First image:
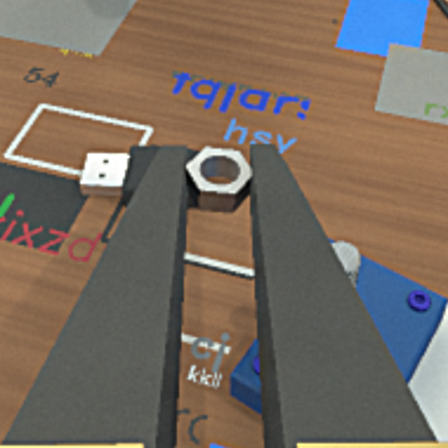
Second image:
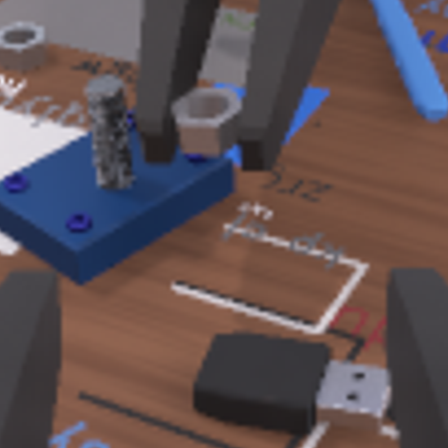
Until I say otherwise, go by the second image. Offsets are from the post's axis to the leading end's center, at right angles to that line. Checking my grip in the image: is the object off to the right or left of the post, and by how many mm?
Right, 19.9 mm
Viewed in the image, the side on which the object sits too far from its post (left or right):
Right
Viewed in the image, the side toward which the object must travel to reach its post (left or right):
Left
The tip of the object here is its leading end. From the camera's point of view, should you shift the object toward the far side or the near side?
The far side
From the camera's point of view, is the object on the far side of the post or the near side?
The near side
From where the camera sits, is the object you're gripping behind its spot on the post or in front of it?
In front
